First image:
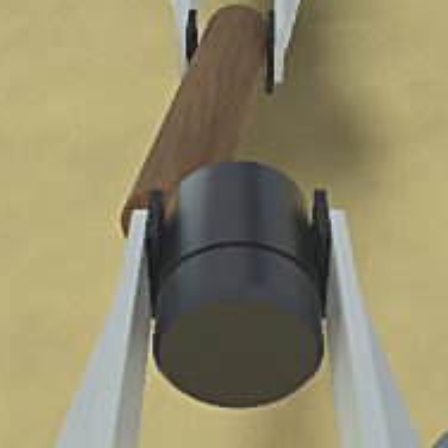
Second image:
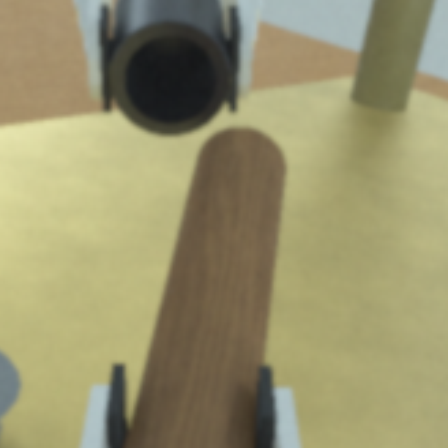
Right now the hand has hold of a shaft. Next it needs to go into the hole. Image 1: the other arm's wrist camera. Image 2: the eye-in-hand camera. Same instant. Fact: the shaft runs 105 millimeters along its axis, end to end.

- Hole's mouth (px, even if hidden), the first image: [238, 219]
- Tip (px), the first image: [166, 228]
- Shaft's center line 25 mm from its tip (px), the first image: [188, 169]
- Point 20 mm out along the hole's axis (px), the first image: [238, 166]
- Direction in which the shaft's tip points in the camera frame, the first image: [-0.16, 0.61, -0.78]
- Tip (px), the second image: [240, 168]
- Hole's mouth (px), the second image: [170, 81]
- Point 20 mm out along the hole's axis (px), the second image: [171, 121]
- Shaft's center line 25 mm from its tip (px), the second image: [230, 226]
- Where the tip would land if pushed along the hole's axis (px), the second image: [236, 135]
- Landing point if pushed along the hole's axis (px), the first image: [161, 272]
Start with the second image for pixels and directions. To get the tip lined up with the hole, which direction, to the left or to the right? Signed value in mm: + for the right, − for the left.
-15.1
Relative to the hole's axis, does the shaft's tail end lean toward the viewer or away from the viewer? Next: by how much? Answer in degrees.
0.8° toward
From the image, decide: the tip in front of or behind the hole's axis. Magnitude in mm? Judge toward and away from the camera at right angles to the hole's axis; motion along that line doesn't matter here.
15.8 mm behind
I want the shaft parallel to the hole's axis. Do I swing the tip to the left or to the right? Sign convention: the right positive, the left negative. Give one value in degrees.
-9.1
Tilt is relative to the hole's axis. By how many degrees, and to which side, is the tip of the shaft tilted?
9.1° to the right
